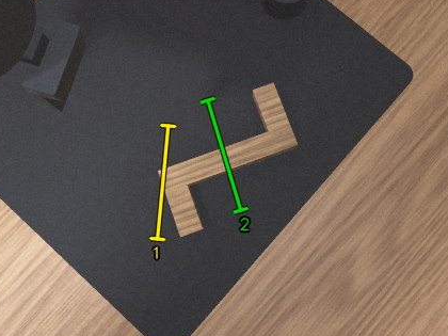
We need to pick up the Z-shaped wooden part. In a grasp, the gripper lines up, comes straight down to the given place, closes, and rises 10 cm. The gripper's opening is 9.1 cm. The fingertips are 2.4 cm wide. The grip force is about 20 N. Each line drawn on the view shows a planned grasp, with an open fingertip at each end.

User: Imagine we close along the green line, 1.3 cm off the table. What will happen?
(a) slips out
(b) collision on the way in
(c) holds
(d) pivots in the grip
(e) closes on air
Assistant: e
